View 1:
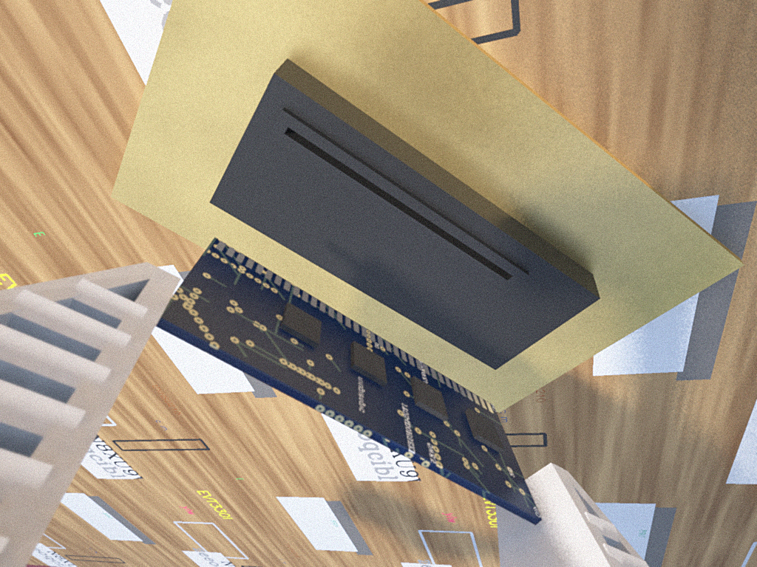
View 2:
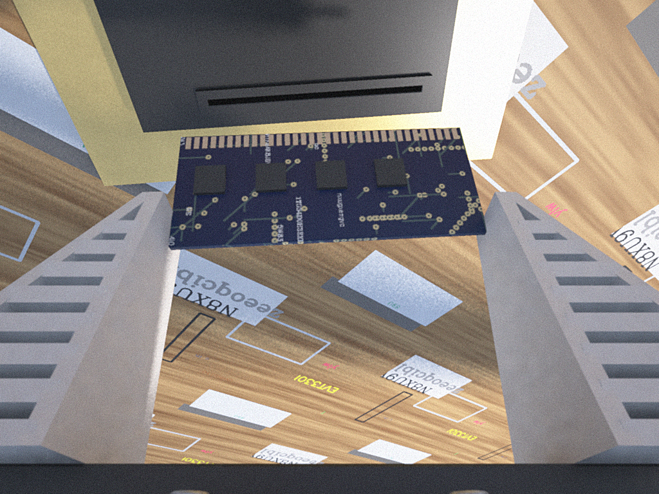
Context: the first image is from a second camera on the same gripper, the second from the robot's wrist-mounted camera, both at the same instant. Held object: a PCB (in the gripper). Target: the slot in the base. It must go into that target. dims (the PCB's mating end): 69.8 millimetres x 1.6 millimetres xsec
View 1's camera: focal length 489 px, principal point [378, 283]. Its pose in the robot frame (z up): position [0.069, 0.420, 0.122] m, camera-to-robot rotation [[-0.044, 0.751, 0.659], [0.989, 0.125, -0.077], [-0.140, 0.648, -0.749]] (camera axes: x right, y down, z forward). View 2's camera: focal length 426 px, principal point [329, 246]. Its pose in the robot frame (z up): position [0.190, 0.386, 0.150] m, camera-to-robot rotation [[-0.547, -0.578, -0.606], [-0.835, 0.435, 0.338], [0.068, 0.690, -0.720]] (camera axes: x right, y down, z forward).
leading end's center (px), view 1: [366, 331]
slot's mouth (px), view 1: [406, 210]
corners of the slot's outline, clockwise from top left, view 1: [291, 130], [510, 275], [504, 279], [287, 136]
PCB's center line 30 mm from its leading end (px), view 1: [373, 434]
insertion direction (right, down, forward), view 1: [0.14, -0.65, 0.75]
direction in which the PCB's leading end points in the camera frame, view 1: [-0.06, -0.42, 0.90]
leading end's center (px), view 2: [322, 133]
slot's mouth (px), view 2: [315, 95]
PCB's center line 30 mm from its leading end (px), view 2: [330, 239]
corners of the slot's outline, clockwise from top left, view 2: [210, 100], [419, 85], [418, 91], [211, 105]
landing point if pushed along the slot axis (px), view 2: [315, 73]
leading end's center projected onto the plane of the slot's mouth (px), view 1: [389, 228]
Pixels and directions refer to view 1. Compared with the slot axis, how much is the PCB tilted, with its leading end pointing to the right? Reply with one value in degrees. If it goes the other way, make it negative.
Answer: -9
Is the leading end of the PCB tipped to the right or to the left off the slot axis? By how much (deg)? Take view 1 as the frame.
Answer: left, 9 deg
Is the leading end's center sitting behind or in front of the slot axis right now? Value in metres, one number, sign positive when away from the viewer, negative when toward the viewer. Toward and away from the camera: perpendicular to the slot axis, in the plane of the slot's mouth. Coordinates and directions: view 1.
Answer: +0.0063
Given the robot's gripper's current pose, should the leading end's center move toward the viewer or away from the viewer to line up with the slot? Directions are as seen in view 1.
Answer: toward
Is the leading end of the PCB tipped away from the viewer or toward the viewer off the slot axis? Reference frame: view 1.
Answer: away
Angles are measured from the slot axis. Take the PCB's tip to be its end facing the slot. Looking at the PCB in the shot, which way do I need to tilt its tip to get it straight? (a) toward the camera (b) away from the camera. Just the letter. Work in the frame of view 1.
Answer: a
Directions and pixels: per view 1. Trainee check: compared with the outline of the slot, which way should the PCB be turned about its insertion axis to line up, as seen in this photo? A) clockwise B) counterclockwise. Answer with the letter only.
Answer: B
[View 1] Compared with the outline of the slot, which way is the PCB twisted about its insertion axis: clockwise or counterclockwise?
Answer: It's twisted clockwise.
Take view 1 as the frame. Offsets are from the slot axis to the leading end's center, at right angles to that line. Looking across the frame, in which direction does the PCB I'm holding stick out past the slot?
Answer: To the left.
